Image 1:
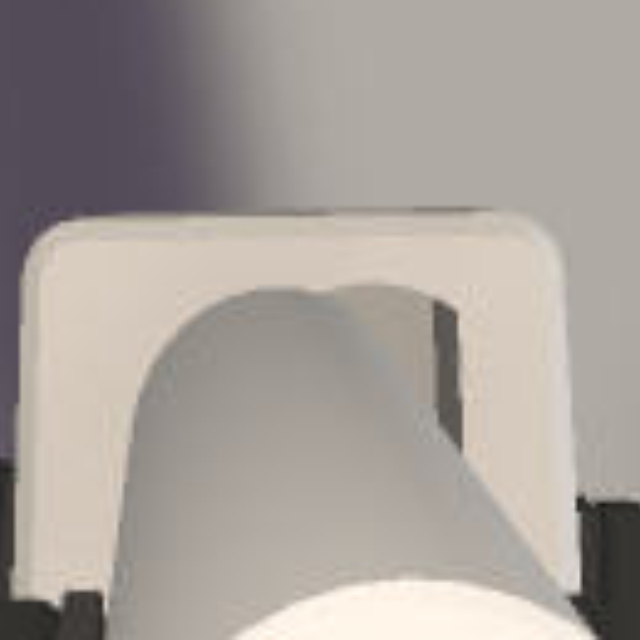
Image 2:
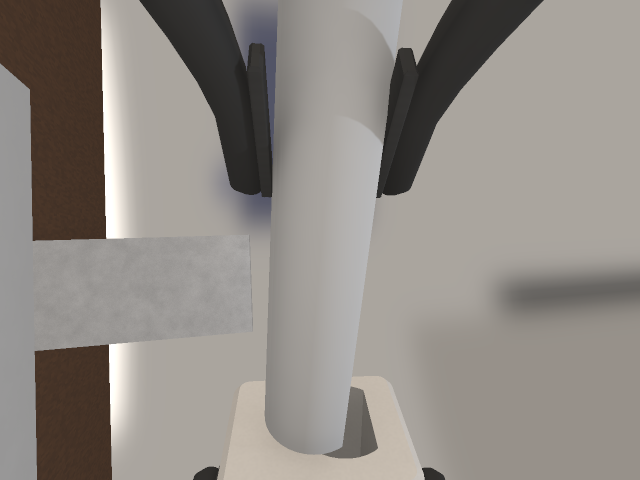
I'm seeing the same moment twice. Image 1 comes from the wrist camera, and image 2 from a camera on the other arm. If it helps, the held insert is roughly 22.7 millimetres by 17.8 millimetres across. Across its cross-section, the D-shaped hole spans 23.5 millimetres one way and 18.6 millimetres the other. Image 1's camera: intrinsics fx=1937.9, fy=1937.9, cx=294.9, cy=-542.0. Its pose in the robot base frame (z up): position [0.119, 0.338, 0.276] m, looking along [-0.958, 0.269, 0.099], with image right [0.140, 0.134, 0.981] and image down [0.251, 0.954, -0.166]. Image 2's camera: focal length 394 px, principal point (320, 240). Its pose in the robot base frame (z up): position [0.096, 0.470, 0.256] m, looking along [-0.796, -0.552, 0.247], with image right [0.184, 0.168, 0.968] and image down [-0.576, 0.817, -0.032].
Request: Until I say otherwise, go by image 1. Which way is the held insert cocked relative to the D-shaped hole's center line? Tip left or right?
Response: left
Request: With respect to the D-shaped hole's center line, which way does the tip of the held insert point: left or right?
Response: left
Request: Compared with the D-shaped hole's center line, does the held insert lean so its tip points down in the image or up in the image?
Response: up
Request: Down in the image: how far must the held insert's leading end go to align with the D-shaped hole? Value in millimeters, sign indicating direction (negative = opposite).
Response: 0.2
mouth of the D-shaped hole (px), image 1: (375, 446)
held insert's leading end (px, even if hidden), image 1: (276, 445)
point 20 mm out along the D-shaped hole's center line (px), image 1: (382, 483)
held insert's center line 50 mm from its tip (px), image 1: (323, 620)
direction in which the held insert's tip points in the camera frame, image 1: [-0.06, 0.30, 0.95]
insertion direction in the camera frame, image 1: [0.01, 0.35, 0.94]
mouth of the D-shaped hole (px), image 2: (342, 418)
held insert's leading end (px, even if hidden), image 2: (311, 415)
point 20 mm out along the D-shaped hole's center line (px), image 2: (344, 348)
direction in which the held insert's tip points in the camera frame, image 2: [-0.08, 0.92, 0.37]
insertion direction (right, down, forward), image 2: [0.00, 0.94, 0.33]
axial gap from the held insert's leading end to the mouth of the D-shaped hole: 1.0 mm
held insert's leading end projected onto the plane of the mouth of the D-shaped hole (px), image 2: (311, 418)
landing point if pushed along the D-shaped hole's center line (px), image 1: (277, 443)
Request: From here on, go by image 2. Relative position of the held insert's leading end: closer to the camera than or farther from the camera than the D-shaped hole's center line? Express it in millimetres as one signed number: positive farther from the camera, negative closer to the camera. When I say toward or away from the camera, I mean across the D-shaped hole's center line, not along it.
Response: -0.4
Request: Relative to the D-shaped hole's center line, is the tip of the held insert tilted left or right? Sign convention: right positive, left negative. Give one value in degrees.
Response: -4
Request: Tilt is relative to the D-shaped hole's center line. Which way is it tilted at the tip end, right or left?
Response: left
